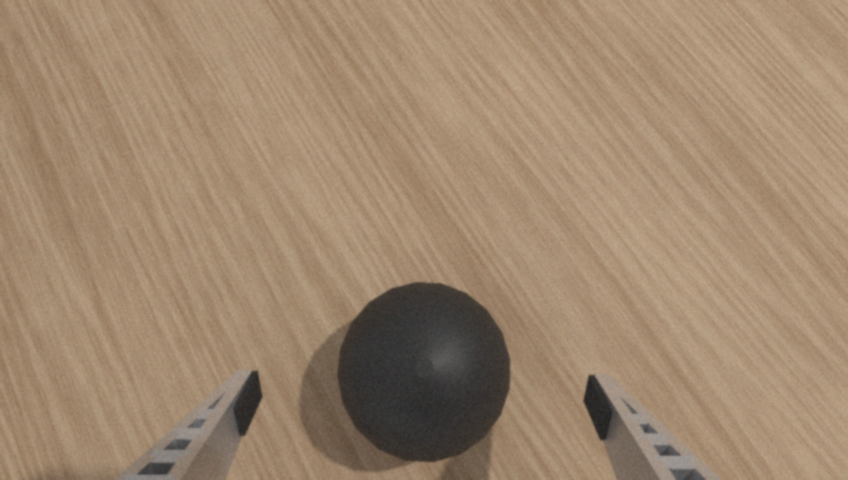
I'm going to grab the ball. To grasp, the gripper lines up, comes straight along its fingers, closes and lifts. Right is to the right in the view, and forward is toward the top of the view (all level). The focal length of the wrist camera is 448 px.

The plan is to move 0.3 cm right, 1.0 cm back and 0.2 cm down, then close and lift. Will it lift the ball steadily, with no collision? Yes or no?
No

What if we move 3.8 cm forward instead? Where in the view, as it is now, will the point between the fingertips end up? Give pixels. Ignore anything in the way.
(423, 257)
